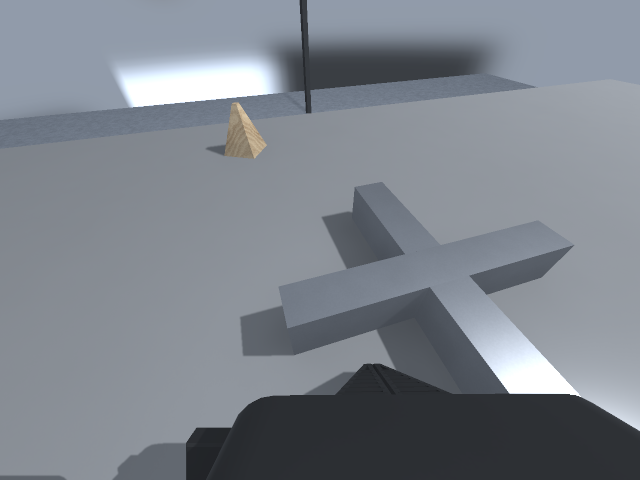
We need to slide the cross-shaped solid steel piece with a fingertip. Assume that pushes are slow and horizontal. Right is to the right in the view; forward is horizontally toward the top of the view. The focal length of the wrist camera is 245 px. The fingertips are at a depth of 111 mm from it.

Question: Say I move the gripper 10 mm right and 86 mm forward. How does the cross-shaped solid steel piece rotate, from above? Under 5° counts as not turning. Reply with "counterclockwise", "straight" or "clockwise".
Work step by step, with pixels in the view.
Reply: The push goes from (372, 373) to (368, 240).
In the view, it goes mostly up.
The center of mass is at (427, 281). Projected to the push's height, it's at (423, 288).
The push's line passes left of the center of mass.
Pushing up, left of the center of mass, turns it clockwise.
Answer: clockwise
